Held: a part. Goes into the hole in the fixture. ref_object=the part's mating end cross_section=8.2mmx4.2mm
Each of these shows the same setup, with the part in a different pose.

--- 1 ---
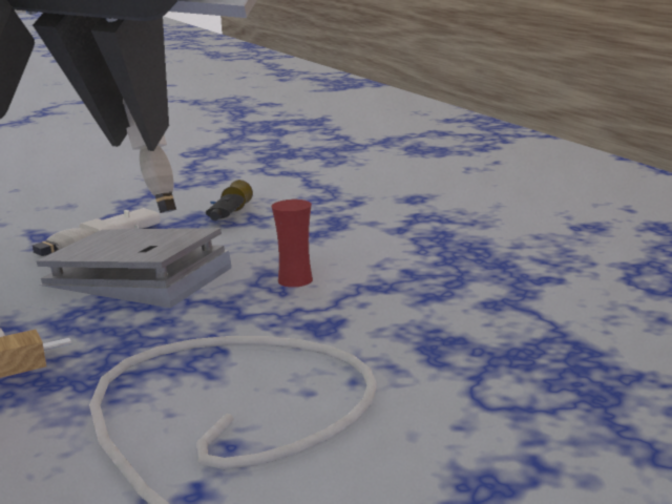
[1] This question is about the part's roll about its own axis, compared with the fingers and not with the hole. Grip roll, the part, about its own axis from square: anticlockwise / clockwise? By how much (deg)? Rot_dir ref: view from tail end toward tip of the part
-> clockwise, 6 degrees

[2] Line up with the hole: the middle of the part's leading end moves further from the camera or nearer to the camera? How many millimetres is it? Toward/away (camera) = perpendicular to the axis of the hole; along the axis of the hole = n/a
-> nearer, 14.6 mm

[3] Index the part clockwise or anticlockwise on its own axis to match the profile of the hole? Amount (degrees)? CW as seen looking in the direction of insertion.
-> clockwise, 7 degrees
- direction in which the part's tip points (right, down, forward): [0.27, 0.96, 0.00]

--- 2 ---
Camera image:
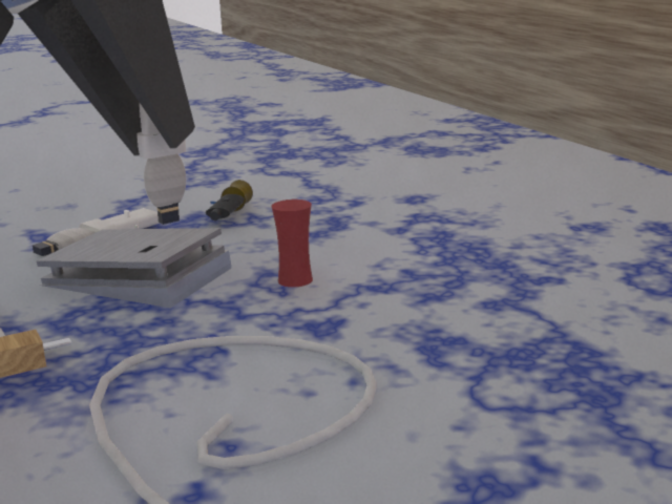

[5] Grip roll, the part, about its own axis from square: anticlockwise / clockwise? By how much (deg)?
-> clockwise, 28 degrees

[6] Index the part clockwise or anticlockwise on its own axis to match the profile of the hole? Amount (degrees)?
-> anticlockwise, 29 degrees
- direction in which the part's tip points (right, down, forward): [0.02, 0.94, 0.34]

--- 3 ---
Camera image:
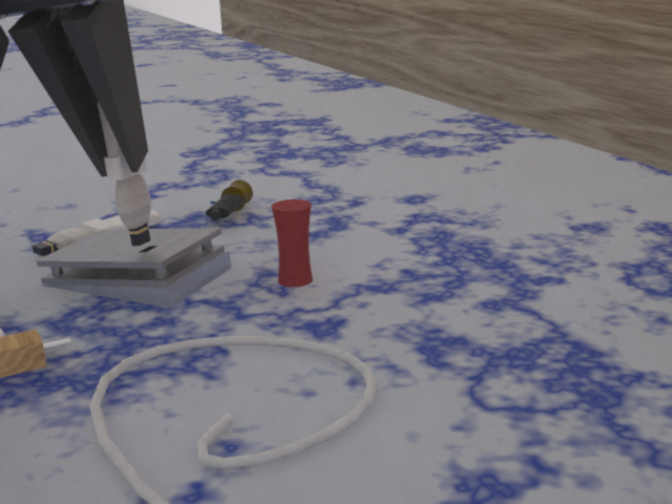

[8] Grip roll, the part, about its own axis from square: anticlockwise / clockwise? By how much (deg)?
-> clockwise, 17 degrees

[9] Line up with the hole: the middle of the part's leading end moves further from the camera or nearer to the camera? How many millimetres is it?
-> further, 2.9 mm

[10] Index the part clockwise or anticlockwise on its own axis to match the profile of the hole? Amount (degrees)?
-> clockwise, 1 degree
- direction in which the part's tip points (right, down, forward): [0.13, 0.96, 0.26]

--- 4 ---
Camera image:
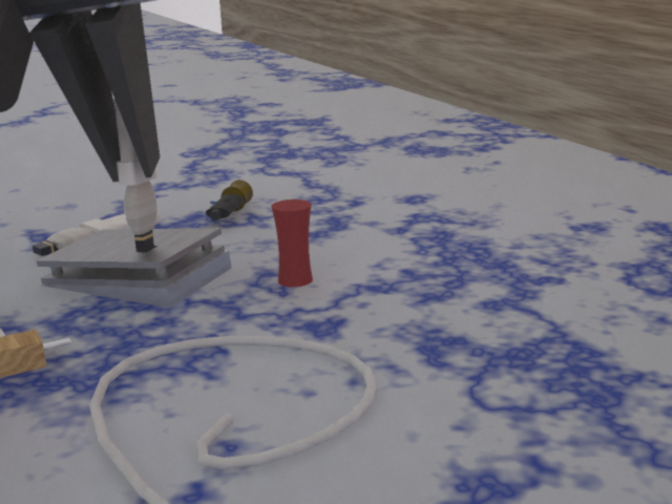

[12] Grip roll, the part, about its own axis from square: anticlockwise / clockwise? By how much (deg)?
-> clockwise, 16 degrees

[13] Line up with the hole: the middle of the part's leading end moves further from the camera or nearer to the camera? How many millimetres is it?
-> further, 2.9 mm

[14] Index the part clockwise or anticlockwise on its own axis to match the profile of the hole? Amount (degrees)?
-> clockwise, 5 degrees
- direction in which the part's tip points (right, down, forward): [0.05, 0.97, 0.24]

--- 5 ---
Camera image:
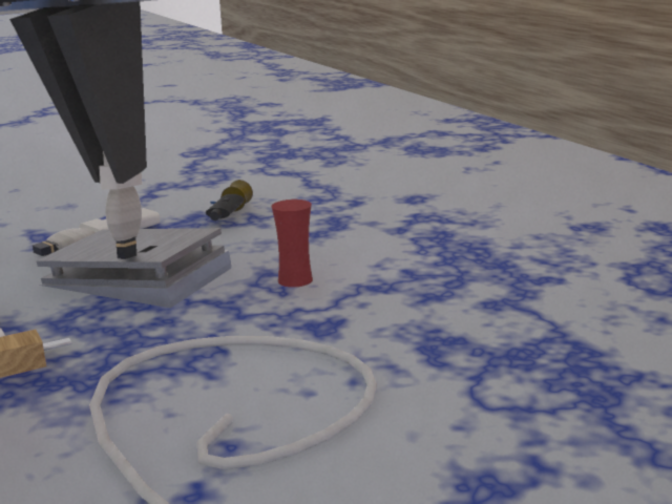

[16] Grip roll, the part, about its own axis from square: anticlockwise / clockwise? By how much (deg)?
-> 0 degrees

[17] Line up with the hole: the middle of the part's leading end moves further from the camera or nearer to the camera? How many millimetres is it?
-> further, 9.4 mm

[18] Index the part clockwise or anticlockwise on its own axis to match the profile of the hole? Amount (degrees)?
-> 0 degrees
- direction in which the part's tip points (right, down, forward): [0.03, 0.98, 0.20]

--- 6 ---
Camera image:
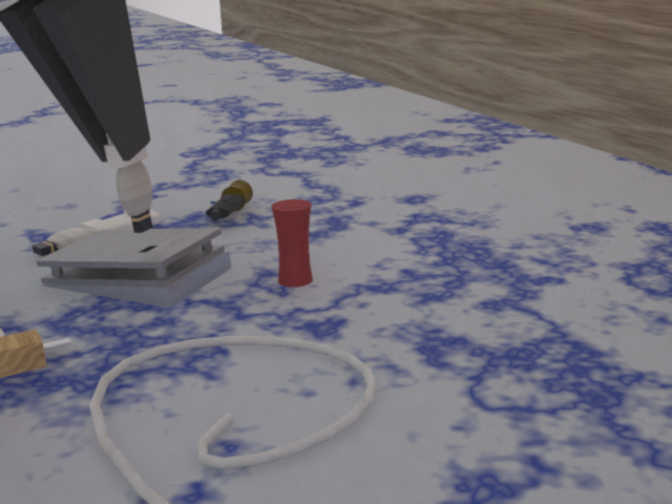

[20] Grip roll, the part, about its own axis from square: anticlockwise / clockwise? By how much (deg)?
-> 0 degrees

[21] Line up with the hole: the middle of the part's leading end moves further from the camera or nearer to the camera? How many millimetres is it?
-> 0.0 mm

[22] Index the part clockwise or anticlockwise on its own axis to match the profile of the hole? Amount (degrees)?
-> 0 degrees
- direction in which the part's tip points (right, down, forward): [0.15, 0.95, 0.29]

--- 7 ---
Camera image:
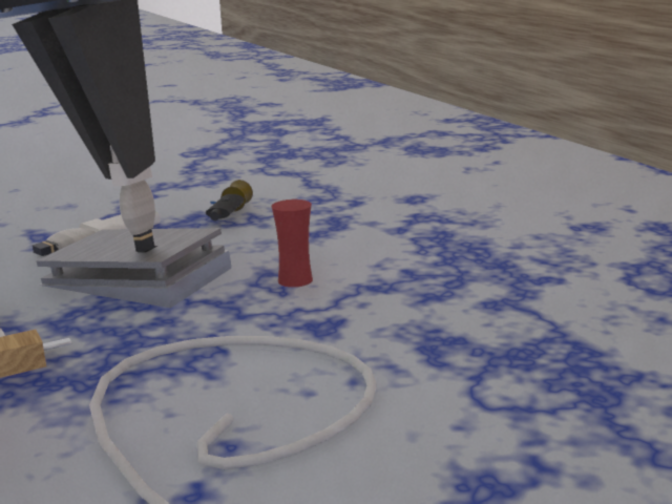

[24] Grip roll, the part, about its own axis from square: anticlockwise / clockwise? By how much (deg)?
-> 0 degrees

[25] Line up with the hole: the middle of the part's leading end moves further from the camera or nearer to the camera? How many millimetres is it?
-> further, 1.3 mm

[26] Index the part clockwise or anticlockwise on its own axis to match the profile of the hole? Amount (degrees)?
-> 0 degrees
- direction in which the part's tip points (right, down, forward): [0.13, 0.96, 0.24]

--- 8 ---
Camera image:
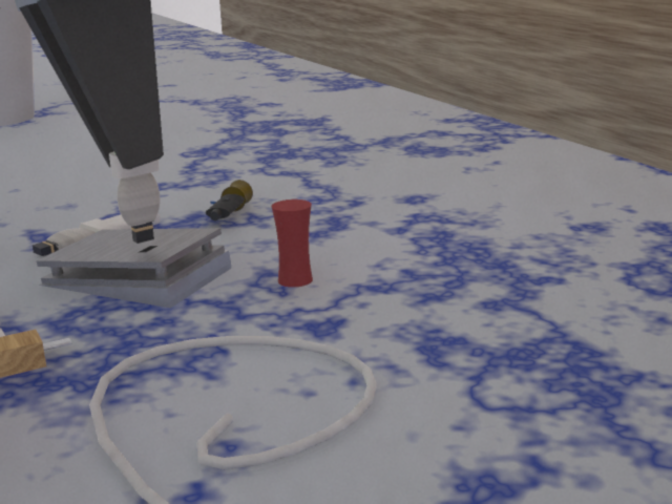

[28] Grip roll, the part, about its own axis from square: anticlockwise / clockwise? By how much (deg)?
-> 0 degrees

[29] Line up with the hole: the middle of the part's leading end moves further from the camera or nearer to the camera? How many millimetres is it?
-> further, 1.1 mm

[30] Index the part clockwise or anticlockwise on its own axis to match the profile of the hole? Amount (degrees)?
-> anticlockwise, 28 degrees
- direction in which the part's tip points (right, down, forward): [0.04, 0.94, 0.33]
